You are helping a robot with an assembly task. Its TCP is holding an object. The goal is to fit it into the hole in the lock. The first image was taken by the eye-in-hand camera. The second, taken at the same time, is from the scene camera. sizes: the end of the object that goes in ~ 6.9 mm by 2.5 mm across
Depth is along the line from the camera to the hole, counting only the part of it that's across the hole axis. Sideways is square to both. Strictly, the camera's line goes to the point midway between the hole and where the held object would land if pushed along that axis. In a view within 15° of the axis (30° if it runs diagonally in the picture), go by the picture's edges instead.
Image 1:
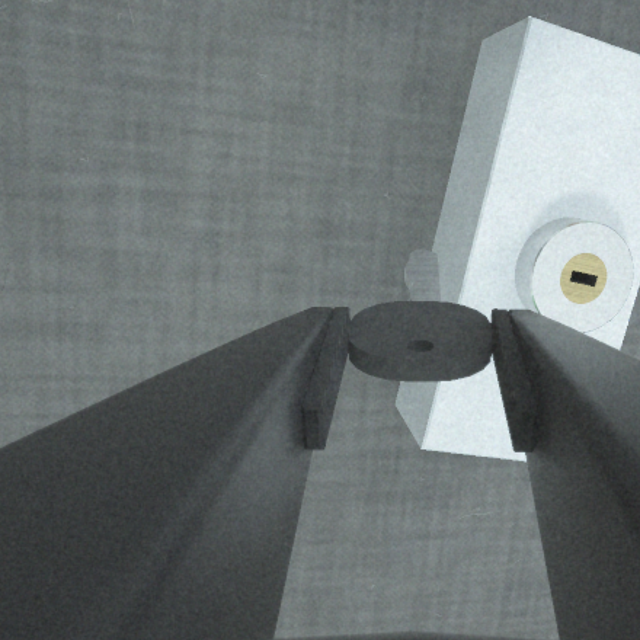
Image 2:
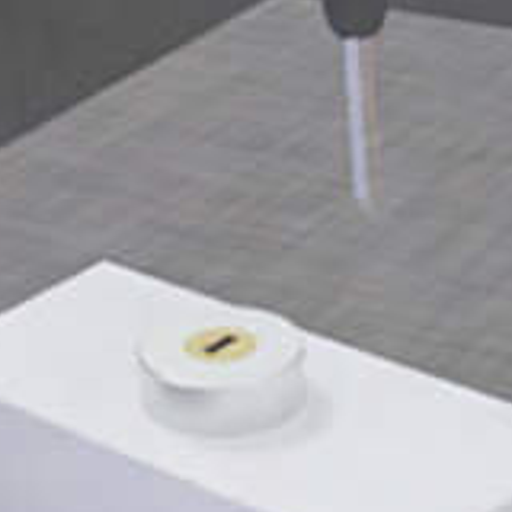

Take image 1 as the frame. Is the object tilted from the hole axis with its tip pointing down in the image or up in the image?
up

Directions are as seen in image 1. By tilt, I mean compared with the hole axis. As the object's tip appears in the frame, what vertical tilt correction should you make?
Tip tilted down

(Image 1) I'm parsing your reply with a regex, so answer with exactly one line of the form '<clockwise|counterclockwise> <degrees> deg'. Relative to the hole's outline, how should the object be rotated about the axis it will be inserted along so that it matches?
clockwise 14 deg

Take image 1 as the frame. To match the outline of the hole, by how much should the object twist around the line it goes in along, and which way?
Clockwise, 14°.

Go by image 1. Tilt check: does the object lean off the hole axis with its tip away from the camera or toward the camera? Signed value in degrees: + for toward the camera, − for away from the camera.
-10

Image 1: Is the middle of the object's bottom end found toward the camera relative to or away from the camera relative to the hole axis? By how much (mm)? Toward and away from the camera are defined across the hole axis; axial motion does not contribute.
toward, 43.5 mm

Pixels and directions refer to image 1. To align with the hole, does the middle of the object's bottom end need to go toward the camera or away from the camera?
away

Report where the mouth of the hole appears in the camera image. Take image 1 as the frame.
(583, 278)

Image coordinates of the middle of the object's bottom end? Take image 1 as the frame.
(421, 255)

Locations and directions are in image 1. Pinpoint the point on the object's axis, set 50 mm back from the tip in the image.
(420, 360)

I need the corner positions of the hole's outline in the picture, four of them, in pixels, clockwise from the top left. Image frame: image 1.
(572, 270), (597, 275), (594, 287), (569, 281)

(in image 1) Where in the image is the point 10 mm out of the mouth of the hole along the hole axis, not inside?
(604, 286)

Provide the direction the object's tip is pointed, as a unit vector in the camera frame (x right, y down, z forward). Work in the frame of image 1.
[0.00, -0.39, 0.92]

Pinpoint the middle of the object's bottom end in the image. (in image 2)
(370, 210)

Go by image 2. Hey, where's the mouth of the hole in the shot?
(220, 345)

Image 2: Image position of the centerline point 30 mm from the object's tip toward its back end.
(359, 44)

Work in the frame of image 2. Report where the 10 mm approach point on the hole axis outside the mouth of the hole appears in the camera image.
(217, 292)

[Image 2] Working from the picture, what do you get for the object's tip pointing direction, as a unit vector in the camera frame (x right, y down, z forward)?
[0.08, 0.99, 0.13]

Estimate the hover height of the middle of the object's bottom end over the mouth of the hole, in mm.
7.8 mm

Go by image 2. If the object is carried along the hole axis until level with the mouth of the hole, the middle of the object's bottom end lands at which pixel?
(371, 248)

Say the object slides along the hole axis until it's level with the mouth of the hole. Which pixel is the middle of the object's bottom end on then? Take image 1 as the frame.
(412, 250)

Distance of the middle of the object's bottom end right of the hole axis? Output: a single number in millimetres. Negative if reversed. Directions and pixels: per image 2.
+27.2

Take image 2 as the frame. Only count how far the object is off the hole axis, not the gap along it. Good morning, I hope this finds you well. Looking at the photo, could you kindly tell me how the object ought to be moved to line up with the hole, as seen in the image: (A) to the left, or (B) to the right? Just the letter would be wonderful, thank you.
A
